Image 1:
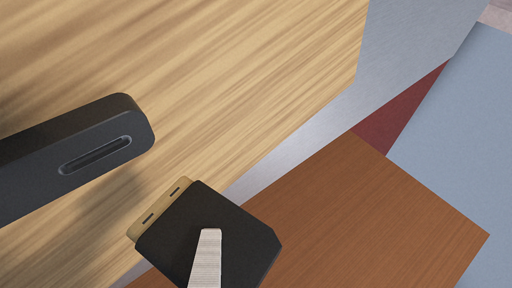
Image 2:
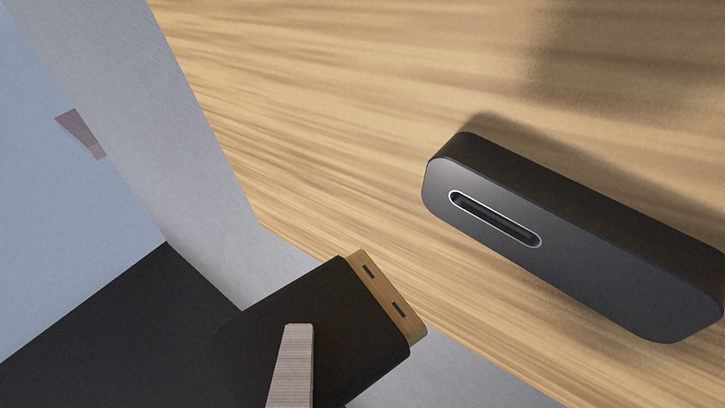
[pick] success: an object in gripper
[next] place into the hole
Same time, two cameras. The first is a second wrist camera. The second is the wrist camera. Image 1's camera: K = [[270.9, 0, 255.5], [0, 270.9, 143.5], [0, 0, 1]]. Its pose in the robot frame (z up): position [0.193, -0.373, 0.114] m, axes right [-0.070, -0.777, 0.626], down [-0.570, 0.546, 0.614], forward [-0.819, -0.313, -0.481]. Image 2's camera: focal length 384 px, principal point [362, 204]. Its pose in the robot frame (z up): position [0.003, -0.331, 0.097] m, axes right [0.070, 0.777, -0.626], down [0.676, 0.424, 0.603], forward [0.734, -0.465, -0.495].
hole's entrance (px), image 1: [97, 154]
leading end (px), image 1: [158, 203]
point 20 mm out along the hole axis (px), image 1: [113, 185]
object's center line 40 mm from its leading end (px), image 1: [241, 267]
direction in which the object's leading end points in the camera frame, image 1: [-0.82, -0.45, 0.36]
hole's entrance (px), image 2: [492, 218]
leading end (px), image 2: [391, 288]
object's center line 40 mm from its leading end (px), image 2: [257, 378]
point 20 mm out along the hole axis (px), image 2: [460, 261]
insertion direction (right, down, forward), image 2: [0.63, -0.60, 0.50]
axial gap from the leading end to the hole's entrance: 39.0 mm
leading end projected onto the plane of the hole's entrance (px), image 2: [462, 202]
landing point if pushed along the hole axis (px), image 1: [119, 142]
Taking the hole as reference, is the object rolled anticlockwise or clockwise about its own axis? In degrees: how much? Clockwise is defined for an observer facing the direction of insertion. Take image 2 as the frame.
anticlockwise, 0.5°
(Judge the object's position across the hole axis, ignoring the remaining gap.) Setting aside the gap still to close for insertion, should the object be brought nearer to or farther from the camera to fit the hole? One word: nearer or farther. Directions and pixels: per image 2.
nearer
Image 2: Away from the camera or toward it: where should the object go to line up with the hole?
Toward it
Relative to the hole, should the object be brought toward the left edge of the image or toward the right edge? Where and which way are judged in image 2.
It should be brought toward the right edge.
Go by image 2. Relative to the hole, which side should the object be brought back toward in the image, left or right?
Right
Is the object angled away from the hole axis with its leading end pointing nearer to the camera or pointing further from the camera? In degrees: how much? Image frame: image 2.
nearer, 3.6°
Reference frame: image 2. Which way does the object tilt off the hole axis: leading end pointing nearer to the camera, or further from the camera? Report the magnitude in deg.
nearer, 3.6°
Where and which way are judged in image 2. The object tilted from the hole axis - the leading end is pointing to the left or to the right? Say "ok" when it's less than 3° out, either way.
right
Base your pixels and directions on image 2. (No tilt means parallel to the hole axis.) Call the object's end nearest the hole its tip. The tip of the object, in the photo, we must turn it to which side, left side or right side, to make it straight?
left
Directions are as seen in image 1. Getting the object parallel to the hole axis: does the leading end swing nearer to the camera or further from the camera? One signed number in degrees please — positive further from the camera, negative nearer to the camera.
-1.4
